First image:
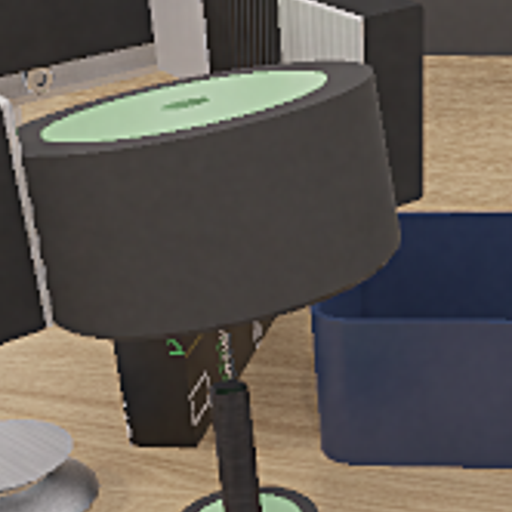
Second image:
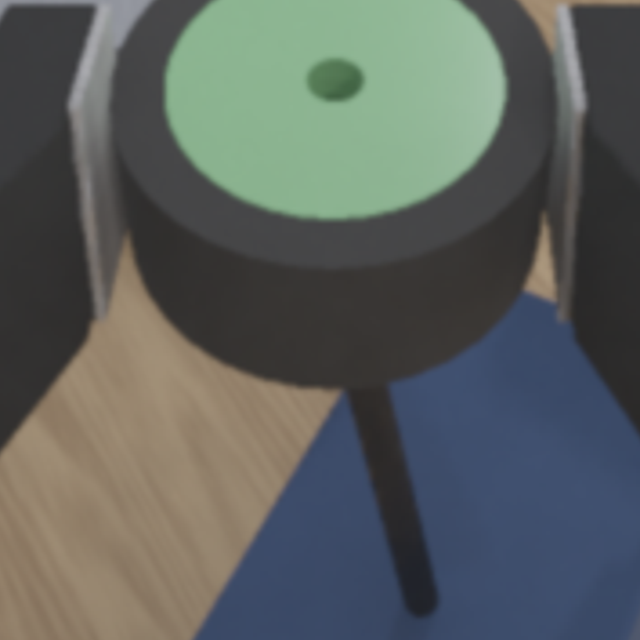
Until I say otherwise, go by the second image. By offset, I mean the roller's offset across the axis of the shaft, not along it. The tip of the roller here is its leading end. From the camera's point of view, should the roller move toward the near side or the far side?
Toward the near side.

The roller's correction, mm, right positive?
-1.4 mm

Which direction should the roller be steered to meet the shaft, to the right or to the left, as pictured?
It should be steered to the left.

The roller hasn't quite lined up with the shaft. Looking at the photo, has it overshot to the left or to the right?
It has overshot to the right.

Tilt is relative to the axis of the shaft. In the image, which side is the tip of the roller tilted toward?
Left
